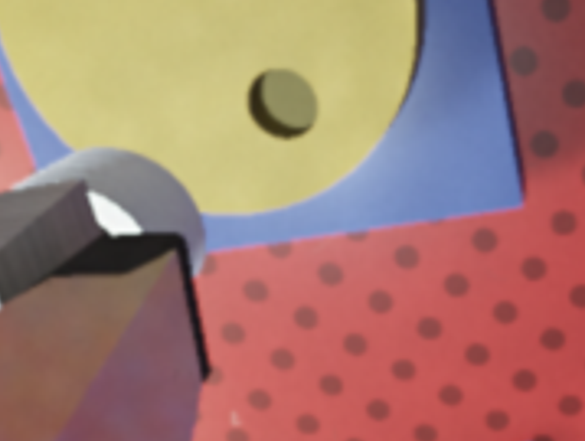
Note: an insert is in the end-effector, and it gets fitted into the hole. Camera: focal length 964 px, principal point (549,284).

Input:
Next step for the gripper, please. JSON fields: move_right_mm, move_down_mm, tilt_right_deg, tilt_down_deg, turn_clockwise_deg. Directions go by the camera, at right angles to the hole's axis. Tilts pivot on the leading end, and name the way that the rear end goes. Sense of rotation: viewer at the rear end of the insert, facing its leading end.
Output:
{"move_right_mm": 0.1, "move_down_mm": -0.1, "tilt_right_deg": 0, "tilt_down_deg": 0, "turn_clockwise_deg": 0}
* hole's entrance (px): (282,104)
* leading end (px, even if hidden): (154,203)
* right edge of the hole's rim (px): (318,104)
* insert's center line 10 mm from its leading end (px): (123,228)
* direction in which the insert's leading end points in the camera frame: [0.02, -0.39, 0.92]
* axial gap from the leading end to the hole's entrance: 63.1 mm
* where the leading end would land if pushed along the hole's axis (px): (282,104)
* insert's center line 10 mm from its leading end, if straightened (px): (122,228)
